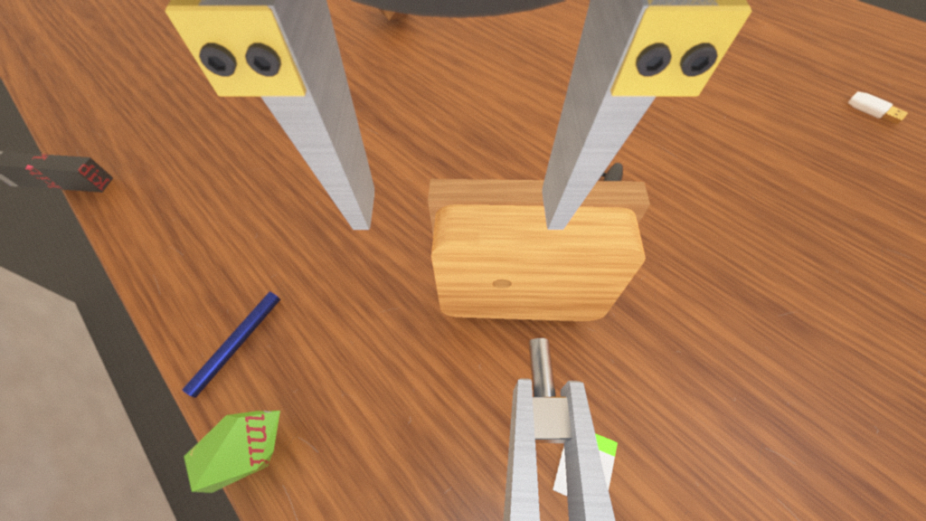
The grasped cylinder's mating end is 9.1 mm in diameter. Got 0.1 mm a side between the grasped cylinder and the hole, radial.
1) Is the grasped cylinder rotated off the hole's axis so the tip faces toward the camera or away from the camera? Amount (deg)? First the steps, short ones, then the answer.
If it were straight, the grasped cylinder would be seen about 70° from end-on
It's seen about 72° from end-on
Its rear end leans 72 - 70 = 2° away from the camera, so its tip points toward the camera
Answer: Toward, 2°
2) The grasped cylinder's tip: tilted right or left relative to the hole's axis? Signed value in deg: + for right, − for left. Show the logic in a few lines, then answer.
Tip at [538, 341]
30 mm back along its center line: [546, 413]
If it were straight, that would be at [542, 412]
The difference has a component of 3.9 px right
At about 2.52 px/mm, that's 3.9 / 2.52 = 1.5 mm
Its rear end leans asin(1.5 / 30) = 3° that way, so its tip points left
Answer: -3
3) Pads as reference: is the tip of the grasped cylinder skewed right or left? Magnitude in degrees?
Left, 3°
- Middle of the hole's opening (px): [501, 283]
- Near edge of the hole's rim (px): [501, 279]
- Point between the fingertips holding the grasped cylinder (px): [546, 384]
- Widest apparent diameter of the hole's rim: 19 px
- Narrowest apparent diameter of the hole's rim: 9 px
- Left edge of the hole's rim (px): [492, 284]
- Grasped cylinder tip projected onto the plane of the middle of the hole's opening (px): [535, 285]
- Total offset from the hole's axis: 16.0 mm
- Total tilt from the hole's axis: 3°
